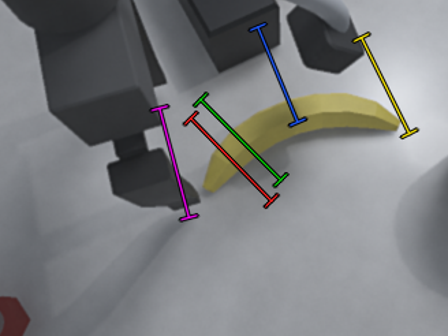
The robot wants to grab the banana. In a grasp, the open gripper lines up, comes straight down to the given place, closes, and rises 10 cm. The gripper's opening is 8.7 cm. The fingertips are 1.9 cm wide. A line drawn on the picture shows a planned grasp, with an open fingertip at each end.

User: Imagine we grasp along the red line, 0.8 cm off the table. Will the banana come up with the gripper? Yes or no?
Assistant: Yes
